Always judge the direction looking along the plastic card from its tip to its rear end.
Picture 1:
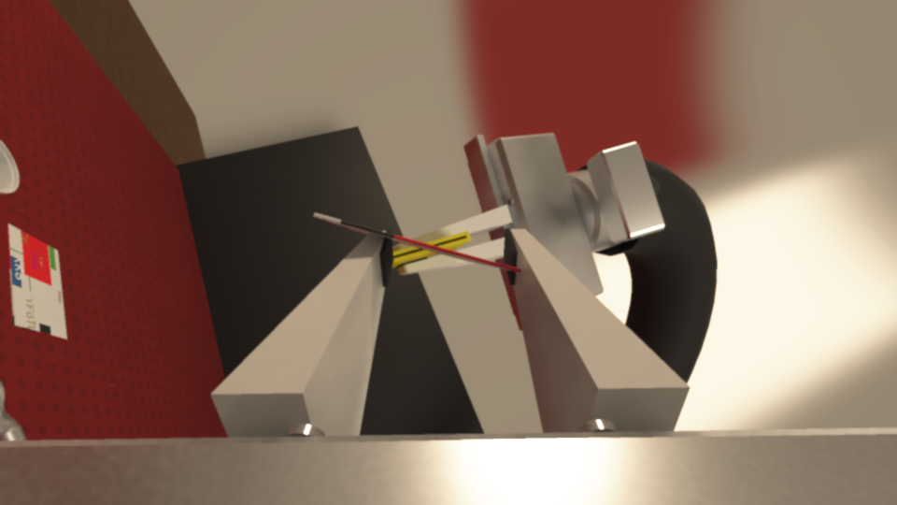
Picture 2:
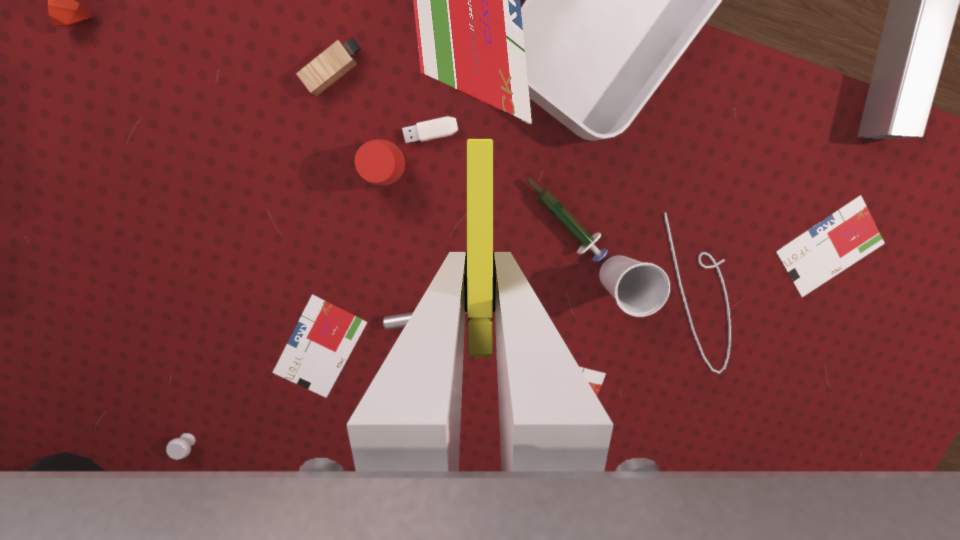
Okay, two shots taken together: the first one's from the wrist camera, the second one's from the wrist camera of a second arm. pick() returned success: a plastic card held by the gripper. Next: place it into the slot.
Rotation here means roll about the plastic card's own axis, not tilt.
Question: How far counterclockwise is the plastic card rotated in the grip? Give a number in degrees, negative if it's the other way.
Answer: +16
